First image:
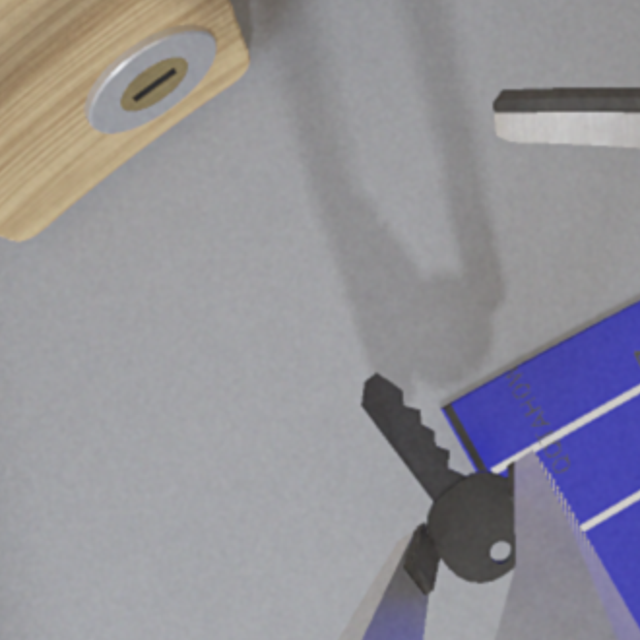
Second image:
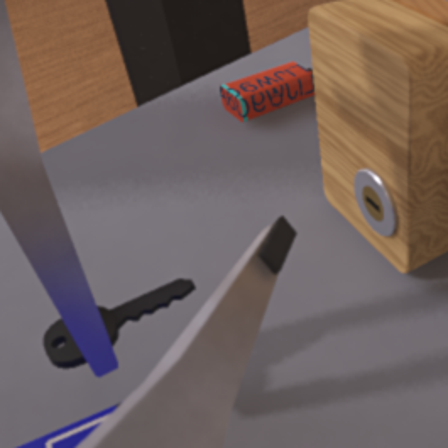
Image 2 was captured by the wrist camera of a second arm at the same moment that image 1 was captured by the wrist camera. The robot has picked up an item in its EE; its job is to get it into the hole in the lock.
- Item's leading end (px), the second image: (193, 284)
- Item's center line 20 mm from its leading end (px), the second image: (127, 314)
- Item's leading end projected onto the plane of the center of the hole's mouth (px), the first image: (156, 79)
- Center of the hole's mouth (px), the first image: (154, 84)
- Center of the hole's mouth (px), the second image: (372, 203)
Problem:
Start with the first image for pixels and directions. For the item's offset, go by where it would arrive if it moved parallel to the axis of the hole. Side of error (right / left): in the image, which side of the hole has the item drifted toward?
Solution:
Right
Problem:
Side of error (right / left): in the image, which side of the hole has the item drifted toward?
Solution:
Right
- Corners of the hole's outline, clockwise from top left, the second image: (365, 194), (379, 207), (380, 213), (366, 200)
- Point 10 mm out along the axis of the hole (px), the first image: (181, 122)
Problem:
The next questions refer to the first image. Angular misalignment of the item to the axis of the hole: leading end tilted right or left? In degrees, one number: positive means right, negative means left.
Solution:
-1
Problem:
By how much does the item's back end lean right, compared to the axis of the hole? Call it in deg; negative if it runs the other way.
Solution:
1
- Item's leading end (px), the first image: (370, 376)
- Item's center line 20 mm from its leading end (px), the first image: (439, 469)
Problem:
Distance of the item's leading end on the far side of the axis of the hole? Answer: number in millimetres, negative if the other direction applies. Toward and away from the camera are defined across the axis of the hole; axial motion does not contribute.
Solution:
-1
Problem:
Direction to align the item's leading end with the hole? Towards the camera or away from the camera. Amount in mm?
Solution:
1 mm away
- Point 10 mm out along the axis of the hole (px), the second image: (350, 214)
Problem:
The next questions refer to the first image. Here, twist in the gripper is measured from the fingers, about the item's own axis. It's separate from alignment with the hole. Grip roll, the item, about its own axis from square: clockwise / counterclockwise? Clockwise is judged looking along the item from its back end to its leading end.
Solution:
Clockwise
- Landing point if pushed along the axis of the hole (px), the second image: (374, 202)
